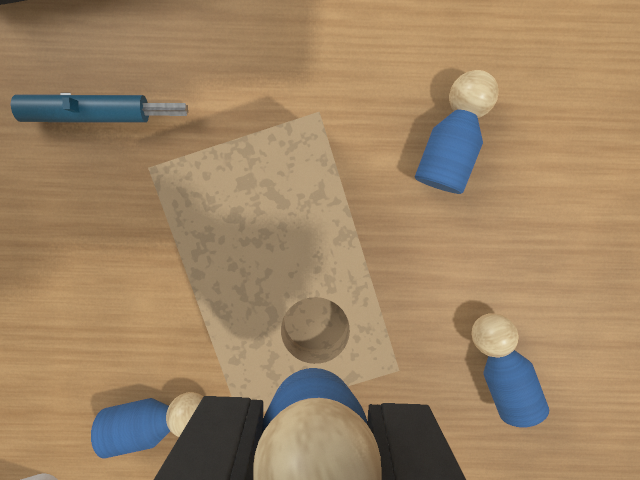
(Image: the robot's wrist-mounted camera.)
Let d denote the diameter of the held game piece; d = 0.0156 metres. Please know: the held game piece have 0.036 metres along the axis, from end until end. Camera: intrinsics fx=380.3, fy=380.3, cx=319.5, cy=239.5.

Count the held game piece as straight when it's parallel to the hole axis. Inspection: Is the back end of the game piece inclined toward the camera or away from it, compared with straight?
The back end is inclined 20° toward the camera.
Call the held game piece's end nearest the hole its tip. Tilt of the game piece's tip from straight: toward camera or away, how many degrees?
Away, 20°
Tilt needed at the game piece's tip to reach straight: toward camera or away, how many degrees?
Toward, 20°
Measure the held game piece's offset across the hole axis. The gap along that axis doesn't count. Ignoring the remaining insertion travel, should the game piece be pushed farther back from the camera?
No.
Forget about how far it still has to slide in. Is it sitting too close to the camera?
No
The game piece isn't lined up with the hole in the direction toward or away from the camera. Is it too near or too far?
Too far
